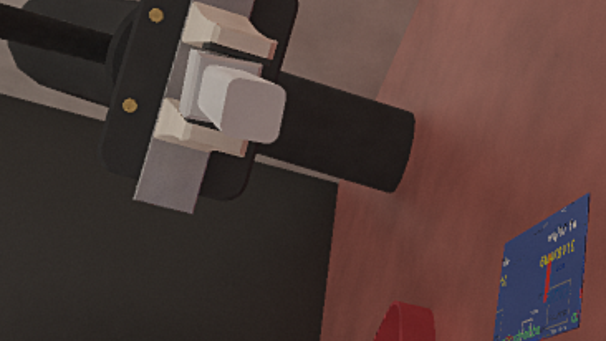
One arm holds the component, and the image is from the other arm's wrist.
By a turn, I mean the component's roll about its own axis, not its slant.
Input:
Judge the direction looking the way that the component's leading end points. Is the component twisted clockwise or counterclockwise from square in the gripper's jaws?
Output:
clockwise

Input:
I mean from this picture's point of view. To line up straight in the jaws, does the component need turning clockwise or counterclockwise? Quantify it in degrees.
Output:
5° clockwise
